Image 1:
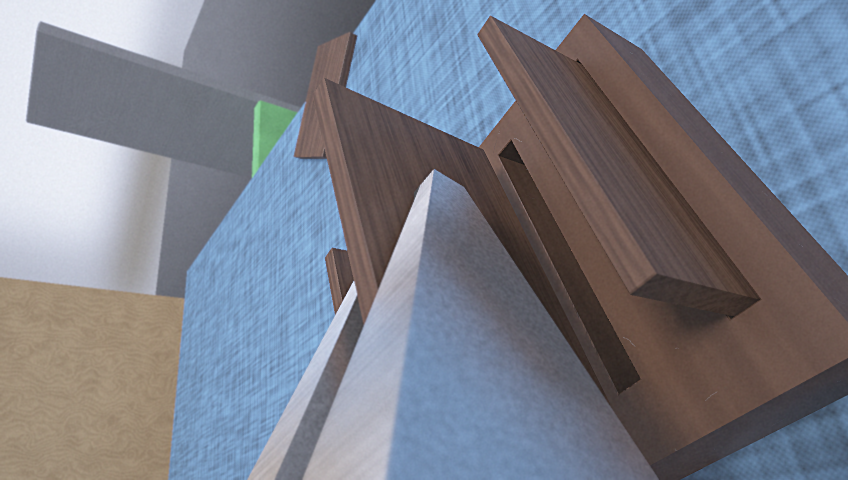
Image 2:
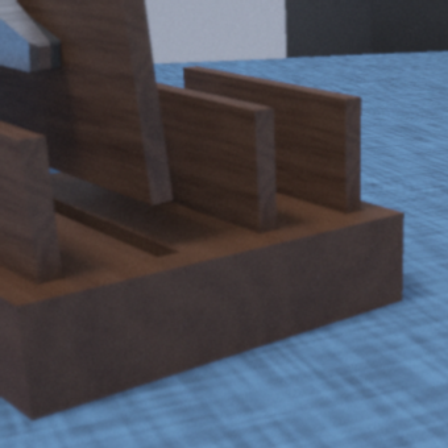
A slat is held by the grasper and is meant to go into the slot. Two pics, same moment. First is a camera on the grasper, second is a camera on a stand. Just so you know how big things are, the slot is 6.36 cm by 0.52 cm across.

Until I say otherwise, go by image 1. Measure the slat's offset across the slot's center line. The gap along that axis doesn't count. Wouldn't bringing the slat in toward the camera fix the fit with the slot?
No

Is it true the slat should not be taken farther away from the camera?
No

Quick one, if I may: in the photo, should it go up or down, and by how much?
Up, 4 mm

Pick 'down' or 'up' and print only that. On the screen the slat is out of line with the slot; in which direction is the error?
down

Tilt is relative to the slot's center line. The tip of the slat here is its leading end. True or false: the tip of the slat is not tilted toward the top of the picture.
True

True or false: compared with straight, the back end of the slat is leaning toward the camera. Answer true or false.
true

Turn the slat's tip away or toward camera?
toward

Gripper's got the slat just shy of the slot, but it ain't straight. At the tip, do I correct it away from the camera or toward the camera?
Toward
